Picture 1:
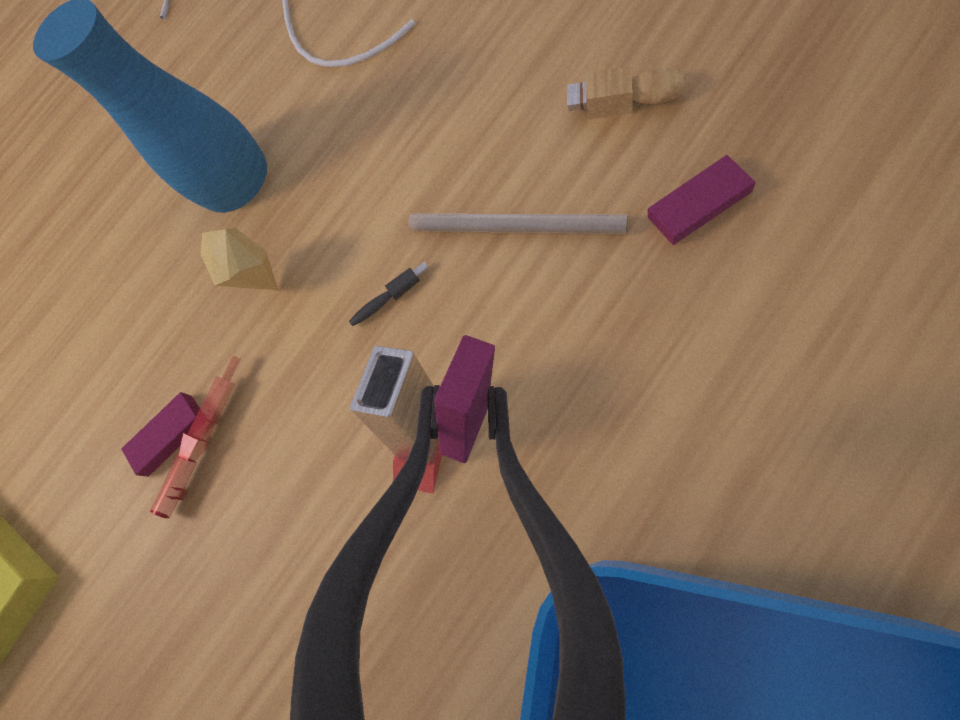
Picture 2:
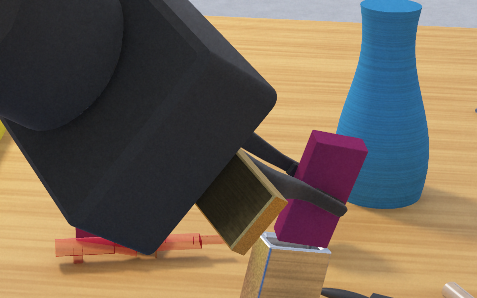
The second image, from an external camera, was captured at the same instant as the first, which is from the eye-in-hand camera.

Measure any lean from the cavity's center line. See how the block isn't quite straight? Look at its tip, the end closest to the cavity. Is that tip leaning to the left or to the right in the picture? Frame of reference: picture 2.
Left
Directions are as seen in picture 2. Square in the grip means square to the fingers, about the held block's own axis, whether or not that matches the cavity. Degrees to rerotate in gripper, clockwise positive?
-21°
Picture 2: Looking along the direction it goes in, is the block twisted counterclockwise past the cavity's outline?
No.
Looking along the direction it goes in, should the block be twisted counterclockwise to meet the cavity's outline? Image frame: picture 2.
Yes.
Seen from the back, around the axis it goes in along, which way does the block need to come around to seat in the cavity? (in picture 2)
Counterclockwise
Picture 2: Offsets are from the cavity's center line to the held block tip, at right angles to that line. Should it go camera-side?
No.
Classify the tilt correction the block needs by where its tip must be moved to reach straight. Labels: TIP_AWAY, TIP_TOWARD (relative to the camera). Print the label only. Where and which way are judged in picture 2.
TIP_TOWARD
